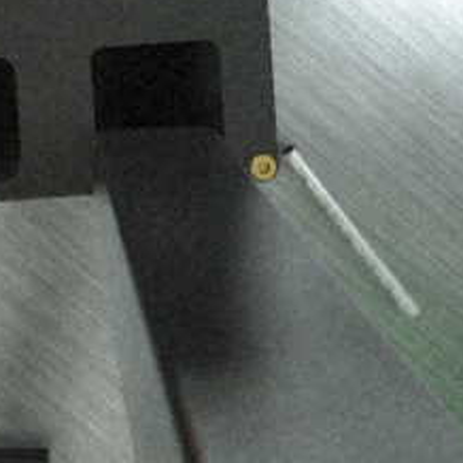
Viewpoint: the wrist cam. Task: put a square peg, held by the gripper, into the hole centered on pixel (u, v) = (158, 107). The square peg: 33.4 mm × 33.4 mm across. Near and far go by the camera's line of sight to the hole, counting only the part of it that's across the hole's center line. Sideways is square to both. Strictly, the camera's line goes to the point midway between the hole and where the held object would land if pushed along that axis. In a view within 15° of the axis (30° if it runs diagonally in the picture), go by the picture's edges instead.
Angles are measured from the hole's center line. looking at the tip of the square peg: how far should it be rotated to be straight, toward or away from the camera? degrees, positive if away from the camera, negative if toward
+4°
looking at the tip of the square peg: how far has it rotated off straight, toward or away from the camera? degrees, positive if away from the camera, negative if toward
-4°
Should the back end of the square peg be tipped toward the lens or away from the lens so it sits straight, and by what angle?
Toward the lens, 4°
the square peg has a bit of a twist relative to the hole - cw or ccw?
cw
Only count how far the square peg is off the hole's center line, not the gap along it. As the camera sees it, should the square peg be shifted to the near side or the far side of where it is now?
the near side
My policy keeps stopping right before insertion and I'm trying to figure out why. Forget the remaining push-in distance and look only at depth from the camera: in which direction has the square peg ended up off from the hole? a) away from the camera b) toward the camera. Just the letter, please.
a
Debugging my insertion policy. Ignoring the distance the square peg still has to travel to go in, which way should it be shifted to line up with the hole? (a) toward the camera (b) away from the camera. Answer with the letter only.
a
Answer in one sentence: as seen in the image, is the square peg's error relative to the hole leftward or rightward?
Its error is leftward.
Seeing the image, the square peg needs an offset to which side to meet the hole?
The right
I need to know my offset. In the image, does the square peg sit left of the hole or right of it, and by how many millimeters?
Left of it, 9.7 mm
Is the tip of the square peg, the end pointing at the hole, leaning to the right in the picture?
No
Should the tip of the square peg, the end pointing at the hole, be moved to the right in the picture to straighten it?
Yes
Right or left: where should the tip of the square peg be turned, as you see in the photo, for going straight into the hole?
right
